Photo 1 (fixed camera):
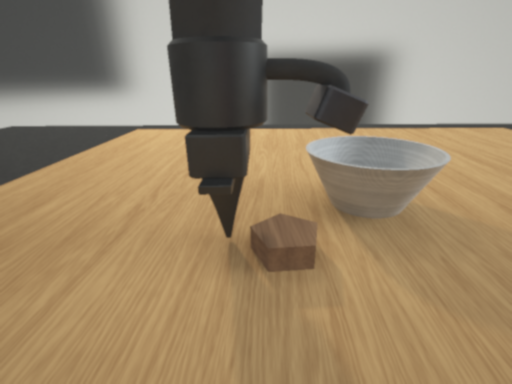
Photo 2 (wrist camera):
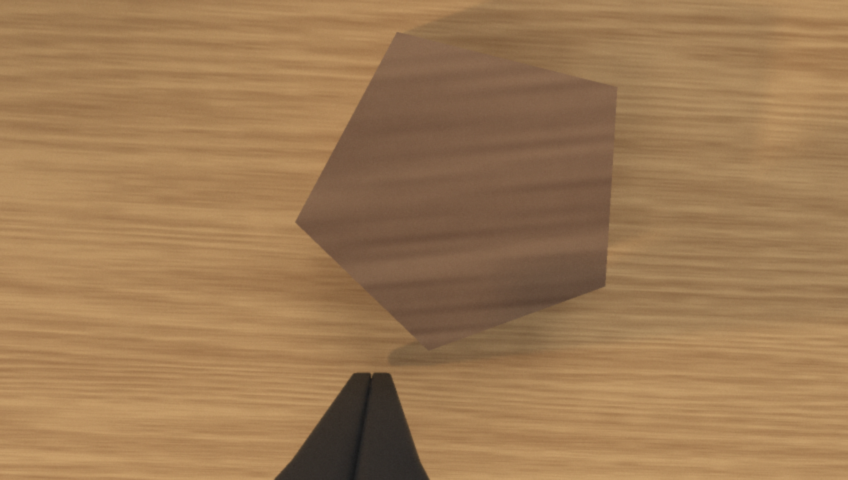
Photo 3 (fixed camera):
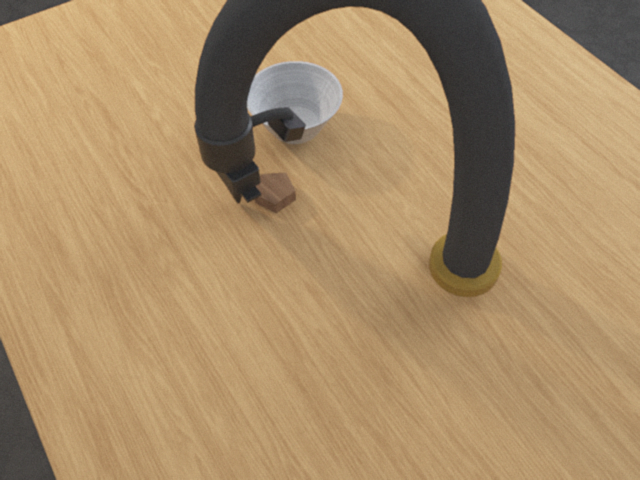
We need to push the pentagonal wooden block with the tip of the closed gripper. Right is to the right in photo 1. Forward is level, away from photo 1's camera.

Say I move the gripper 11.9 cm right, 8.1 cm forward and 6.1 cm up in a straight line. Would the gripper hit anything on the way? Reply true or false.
true
